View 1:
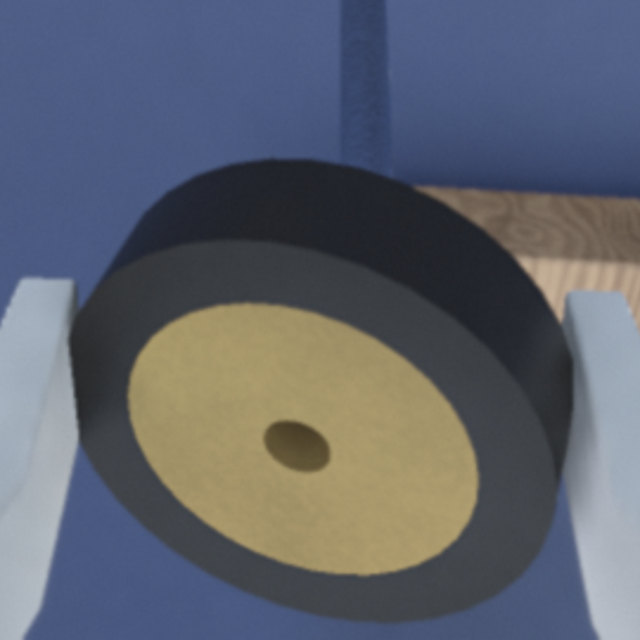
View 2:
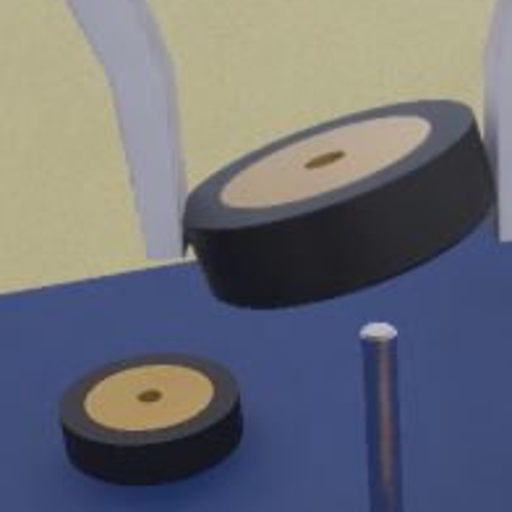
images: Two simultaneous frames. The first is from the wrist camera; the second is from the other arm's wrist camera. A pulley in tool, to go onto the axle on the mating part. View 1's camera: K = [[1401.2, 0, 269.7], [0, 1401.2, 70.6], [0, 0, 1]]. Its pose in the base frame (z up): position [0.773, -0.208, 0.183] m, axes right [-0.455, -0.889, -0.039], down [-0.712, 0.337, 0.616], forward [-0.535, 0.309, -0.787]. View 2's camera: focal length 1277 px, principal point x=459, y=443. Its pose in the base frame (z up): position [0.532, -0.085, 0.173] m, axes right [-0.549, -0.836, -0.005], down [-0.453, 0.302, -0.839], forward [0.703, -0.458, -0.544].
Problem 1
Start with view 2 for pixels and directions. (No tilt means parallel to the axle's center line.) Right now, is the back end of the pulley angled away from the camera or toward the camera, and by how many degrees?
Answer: Away from the camera, 5 degrees
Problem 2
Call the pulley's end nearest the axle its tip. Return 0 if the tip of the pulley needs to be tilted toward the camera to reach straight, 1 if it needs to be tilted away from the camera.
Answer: 1
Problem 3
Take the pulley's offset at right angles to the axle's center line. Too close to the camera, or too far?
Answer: Too close.
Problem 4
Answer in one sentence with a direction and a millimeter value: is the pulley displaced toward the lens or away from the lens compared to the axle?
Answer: It is displaced 1.7 mm toward the lens.
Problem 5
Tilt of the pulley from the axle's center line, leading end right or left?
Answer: Right
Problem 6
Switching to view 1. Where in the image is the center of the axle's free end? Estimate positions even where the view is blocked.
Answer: x=368, y=219
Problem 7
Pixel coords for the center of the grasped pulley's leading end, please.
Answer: x=336, y=350
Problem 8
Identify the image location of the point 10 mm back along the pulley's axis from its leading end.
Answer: x=304, y=428
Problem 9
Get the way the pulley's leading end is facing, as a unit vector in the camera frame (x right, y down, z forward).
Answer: [0.31, -0.51, 0.80]
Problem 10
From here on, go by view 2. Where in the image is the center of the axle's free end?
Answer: x=378, y=329
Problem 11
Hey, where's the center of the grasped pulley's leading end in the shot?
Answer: x=353, y=239
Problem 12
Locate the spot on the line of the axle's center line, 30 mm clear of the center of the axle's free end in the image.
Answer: x=369, y=137
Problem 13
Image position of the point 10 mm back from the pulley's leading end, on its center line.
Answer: x=330, y=174
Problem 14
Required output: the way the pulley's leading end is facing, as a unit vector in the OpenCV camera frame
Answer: [0.29, 0.83, 0.47]
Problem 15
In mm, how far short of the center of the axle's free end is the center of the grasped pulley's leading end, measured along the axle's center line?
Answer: 15.6 mm
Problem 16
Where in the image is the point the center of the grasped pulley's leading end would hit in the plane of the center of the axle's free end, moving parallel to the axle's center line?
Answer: x=358, y=335
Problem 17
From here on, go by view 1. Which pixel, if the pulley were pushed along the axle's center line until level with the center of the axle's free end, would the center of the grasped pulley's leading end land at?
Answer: x=337, y=230
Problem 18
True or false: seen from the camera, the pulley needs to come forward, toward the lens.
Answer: True
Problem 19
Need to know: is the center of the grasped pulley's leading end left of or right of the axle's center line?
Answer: Left
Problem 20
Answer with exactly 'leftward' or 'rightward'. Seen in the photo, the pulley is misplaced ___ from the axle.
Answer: leftward
